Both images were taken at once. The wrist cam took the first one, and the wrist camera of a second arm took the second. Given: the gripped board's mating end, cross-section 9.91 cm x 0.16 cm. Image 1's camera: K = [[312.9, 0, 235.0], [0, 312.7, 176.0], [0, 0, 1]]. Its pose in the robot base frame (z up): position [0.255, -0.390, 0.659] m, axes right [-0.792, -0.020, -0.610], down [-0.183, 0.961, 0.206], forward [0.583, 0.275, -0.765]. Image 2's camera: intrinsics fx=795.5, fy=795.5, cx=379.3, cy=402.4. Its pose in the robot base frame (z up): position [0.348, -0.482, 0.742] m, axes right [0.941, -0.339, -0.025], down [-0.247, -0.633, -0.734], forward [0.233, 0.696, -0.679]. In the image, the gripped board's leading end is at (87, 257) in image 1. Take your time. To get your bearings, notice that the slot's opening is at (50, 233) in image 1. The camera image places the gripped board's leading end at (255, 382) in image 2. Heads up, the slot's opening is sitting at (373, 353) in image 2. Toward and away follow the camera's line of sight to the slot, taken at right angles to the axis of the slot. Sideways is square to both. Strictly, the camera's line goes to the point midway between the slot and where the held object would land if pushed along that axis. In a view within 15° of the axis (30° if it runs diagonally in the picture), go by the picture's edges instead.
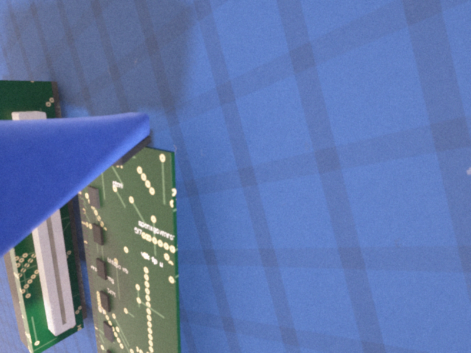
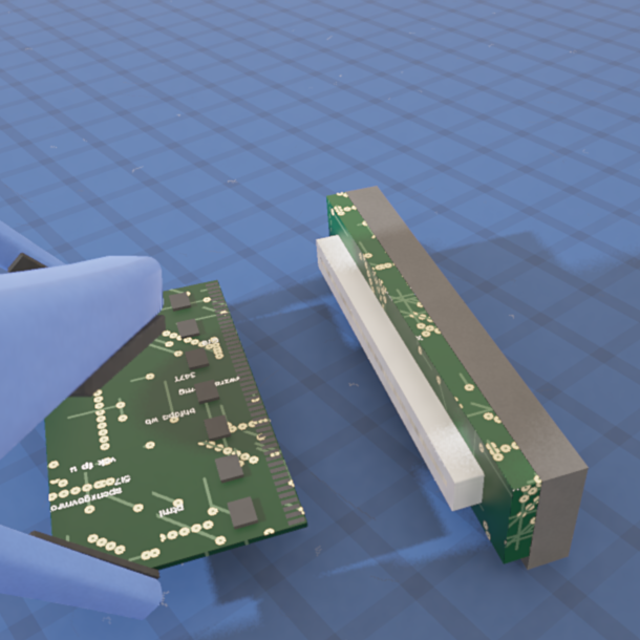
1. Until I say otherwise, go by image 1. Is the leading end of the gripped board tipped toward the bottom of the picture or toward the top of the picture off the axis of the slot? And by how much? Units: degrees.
0 degrees
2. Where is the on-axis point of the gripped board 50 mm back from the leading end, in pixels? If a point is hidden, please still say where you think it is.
(173, 312)
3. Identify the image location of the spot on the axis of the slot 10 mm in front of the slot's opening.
(61, 239)
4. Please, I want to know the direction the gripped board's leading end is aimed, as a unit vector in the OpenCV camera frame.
[-0.79, -0.19, 0.58]
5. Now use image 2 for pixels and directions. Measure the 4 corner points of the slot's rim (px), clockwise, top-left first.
(322, 260), (443, 475), (442, 481), (323, 265)
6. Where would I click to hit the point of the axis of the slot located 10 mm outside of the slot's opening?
(337, 362)
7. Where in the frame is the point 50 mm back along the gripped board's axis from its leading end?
(55, 431)
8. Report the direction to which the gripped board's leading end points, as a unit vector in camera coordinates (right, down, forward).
[0.94, -0.25, 0.23]
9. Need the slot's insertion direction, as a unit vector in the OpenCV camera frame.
[0.94, -0.25, 0.23]
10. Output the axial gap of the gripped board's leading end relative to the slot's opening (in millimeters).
32.3 mm
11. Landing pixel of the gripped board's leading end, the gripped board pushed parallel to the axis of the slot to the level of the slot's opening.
(373, 353)
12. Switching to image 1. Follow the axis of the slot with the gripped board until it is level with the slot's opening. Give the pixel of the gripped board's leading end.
(50, 233)
